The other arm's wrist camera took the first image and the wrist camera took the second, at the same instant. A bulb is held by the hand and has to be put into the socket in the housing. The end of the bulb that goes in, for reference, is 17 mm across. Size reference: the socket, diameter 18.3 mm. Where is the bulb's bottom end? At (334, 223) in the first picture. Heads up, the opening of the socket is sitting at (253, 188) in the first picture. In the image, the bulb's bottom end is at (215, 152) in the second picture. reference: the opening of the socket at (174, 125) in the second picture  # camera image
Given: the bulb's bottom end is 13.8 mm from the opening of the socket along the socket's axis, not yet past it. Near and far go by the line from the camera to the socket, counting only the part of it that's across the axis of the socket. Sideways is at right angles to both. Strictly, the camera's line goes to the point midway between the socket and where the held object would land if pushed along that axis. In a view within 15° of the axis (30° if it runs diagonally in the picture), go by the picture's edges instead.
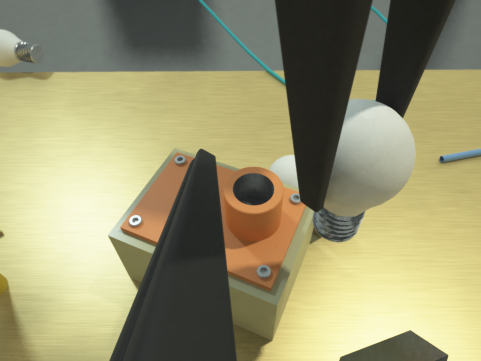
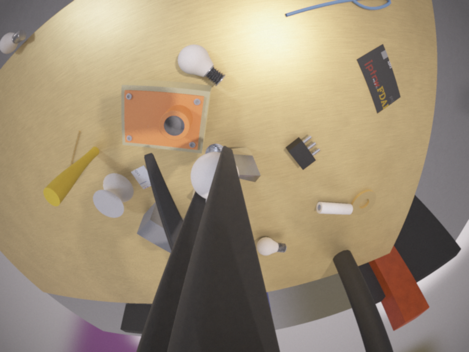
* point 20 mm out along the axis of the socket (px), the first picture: (253, 157)
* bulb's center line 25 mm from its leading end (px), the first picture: (348, 180)
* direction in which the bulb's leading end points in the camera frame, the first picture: [0.02, 0.64, 0.77]
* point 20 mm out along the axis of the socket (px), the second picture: (168, 134)
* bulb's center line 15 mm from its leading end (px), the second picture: (215, 161)
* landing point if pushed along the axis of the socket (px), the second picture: (215, 145)
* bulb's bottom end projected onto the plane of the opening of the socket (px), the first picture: (329, 243)

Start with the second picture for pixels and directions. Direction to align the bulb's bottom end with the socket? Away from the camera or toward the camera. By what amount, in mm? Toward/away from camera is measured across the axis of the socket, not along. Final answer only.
6.9 mm toward

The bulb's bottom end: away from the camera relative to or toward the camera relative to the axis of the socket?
away

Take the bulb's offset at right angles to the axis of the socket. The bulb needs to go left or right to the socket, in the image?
Left

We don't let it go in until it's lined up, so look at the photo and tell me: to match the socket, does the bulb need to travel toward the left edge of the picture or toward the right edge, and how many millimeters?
Toward the left edge, 39.8 mm

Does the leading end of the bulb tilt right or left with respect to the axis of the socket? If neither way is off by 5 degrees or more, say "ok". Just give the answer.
ok

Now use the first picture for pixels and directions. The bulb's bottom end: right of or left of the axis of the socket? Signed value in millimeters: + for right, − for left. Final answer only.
33.9

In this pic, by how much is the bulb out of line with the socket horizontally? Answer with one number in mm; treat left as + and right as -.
-33.9 mm
